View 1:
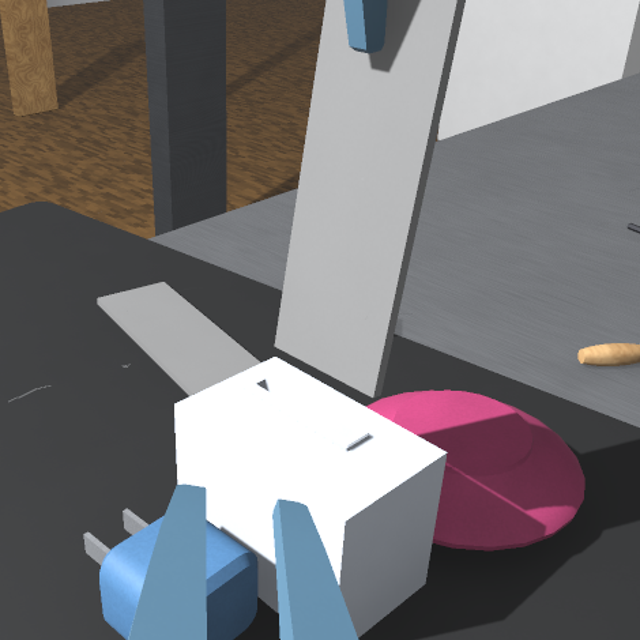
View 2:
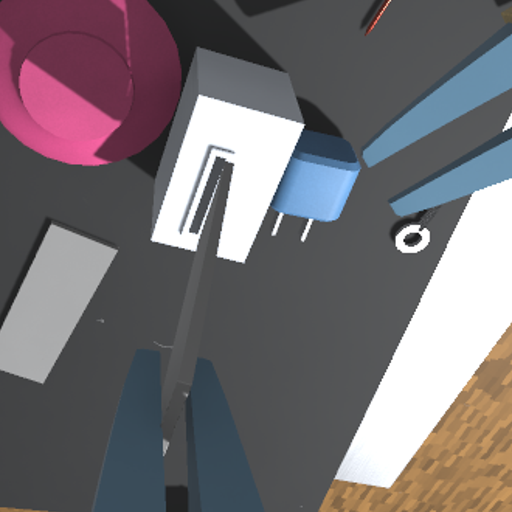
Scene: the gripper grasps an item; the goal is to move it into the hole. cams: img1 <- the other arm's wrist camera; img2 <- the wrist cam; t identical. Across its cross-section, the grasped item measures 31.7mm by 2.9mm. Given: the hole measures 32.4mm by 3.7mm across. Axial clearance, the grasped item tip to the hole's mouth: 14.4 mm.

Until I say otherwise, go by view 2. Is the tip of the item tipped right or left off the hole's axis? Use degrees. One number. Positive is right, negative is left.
8
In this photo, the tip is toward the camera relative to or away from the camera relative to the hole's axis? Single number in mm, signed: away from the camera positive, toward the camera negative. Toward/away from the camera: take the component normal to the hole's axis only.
-6.2
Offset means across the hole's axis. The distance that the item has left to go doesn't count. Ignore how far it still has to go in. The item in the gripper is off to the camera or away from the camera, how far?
To the camera, 6.2 mm.
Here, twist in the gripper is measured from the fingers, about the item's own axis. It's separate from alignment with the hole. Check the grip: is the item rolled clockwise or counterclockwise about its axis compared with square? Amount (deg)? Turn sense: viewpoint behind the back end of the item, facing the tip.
0°
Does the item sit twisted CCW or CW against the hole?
It sits twisted 2° CCW.
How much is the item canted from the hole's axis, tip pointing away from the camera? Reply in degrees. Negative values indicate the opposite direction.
3
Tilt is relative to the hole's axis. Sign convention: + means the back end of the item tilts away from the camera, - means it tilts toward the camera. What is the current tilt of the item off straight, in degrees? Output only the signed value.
-3
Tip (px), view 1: (325, 370)
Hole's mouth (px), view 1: (304, 407)
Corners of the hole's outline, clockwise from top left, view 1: (255, 383), (265, 378), (356, 432), (346, 438)
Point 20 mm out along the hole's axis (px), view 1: (307, 339)
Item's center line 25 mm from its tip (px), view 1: (342, 272)
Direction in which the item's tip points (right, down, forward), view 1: [-0.13, 0.90, 0.42]
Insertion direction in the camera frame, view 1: [-0.01, 0.86, 0.52]
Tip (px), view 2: (215, 203)
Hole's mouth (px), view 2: (206, 196)
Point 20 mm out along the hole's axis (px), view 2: (208, 229)
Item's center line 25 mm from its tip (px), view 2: (206, 245)
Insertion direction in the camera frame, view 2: [0.00, -0.59, 0.81]
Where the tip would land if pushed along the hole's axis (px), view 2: (214, 180)
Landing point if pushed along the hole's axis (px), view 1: (322, 419)
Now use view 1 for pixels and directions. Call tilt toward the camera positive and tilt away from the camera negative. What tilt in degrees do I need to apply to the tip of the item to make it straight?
-7°
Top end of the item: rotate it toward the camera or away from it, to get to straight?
Toward
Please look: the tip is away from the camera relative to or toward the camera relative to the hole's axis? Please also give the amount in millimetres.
4.9 mm toward
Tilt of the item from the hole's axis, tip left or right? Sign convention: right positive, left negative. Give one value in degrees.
-6
